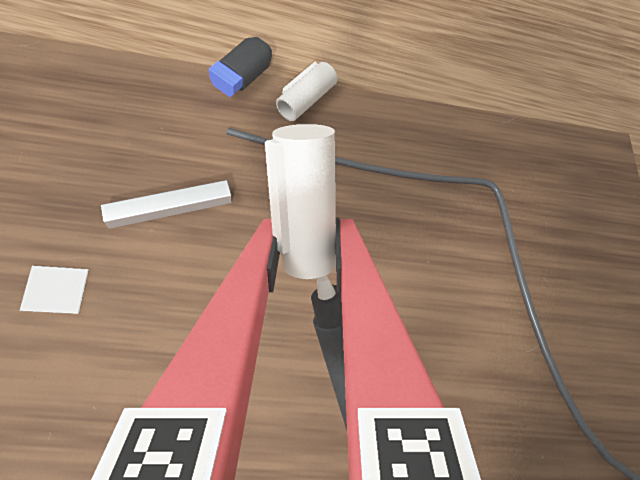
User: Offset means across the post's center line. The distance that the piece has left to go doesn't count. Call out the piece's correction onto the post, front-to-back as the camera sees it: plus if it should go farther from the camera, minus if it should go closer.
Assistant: +12 mm

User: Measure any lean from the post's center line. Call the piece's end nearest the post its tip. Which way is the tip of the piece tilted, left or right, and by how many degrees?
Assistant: Left, 12 degrees

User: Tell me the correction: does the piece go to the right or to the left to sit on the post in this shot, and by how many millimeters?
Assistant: To the right, 3 millimeters

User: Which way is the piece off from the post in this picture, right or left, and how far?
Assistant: Left, 3 mm

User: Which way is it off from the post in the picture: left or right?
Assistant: Left
